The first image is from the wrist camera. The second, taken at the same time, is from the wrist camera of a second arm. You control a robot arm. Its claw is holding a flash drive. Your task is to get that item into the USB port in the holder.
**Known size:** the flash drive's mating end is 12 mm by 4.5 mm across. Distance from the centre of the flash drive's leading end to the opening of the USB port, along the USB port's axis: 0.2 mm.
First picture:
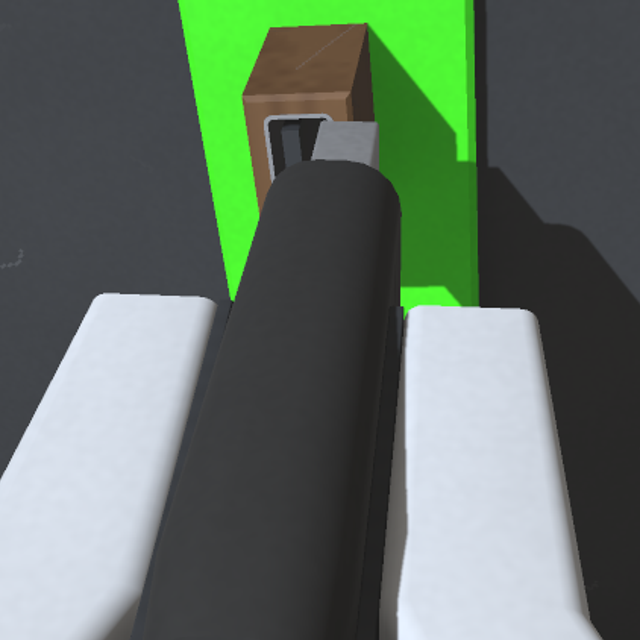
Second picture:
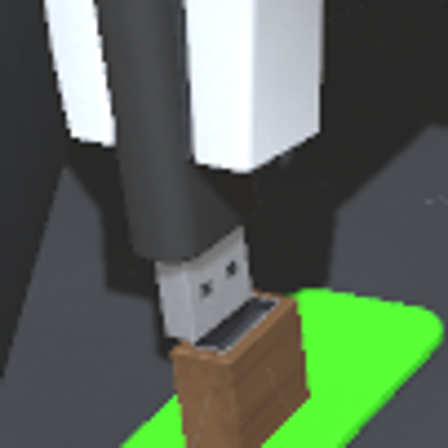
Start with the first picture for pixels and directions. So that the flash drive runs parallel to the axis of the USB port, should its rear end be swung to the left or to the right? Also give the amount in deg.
0 degrees
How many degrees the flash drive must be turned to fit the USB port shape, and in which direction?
4° counterclockwise
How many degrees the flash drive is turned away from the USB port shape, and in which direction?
4° clockwise
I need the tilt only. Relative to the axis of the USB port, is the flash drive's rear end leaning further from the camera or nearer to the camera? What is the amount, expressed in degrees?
0 degrees
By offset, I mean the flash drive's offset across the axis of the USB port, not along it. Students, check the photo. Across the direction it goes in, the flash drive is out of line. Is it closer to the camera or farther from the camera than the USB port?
Closer
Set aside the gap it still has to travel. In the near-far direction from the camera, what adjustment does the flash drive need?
Move it farther from the camera.
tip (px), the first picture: (351, 191)
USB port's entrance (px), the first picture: (306, 190)
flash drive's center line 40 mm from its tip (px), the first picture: (282, 549)
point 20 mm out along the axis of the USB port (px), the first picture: (268, 333)
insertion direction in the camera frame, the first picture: [0.10, -0.63, 0.77]
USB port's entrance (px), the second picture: (235, 322)
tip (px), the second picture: (210, 316)
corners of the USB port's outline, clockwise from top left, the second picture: (191, 344), (244, 295), (278, 301), (225, 351)
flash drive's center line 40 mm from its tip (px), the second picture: (165, 17)
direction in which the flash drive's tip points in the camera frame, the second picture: [0.07, 0.91, 0.42]
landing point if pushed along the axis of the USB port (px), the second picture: (210, 317)
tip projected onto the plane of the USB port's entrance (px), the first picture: (351, 190)
